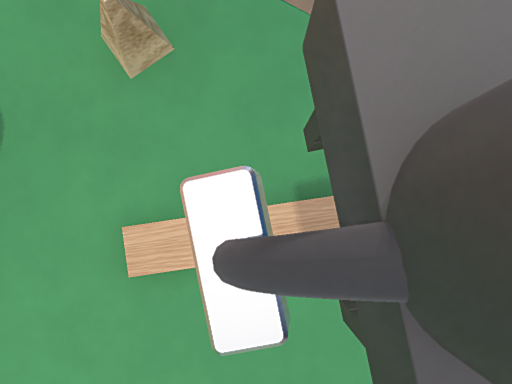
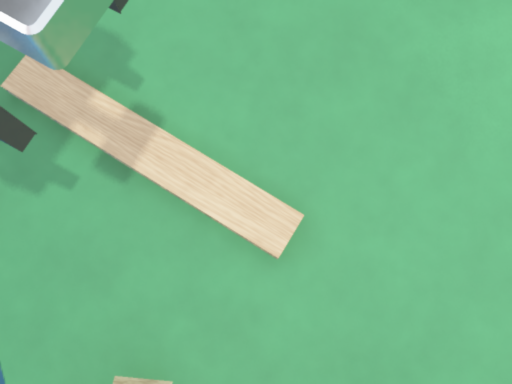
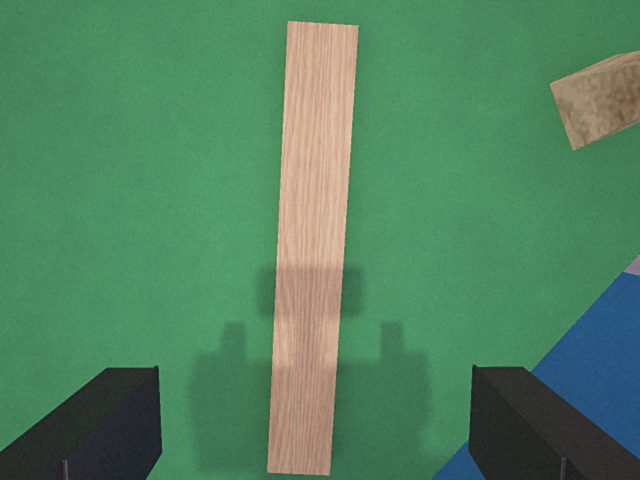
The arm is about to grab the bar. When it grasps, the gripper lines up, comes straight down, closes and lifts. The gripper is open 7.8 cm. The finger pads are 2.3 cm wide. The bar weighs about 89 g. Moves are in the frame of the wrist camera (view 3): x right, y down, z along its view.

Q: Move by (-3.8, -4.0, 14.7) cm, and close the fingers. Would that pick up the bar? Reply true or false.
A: false

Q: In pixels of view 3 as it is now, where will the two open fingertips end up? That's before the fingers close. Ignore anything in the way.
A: (199, 243) and (320, 243)

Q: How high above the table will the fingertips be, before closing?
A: -0.7 cm

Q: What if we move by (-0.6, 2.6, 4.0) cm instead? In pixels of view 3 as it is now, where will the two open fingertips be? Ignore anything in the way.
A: (192, 430) and (409, 429)

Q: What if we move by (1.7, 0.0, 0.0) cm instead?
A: (229, 409) and (538, 408)

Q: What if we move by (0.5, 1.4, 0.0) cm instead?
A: (180, 465) and (489, 463)

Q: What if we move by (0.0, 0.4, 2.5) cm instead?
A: (194, 387) and (438, 386)

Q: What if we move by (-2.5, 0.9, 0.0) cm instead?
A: (60, 446) and (370, 445)

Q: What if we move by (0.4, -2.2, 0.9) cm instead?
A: (190, 315) and (473, 315)

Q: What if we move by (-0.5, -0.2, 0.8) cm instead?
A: (154, 388) and (439, 387)

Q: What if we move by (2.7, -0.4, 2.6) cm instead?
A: (281, 358) and (521, 358)
